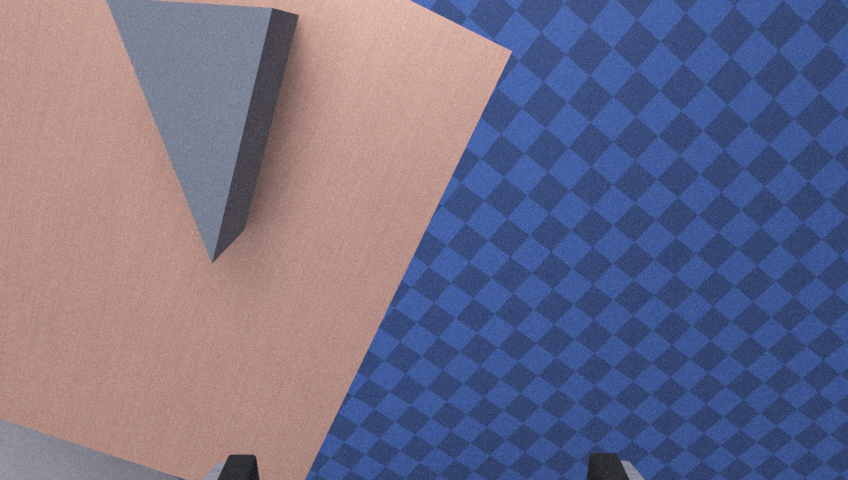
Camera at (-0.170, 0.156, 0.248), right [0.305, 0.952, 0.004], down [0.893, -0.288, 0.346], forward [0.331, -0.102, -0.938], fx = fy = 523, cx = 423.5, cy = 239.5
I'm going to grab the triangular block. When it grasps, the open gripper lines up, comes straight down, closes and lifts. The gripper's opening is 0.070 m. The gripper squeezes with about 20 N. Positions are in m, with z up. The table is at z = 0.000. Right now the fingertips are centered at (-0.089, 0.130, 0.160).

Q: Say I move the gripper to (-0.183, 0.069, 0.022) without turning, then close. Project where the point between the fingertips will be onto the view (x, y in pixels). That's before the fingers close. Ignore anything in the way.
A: (211, 84)

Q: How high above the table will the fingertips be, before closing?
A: 0.022 m

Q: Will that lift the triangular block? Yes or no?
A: Yes

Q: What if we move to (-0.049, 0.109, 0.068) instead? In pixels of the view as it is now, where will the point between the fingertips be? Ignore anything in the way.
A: (403, 385)

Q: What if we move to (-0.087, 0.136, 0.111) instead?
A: (442, 345)
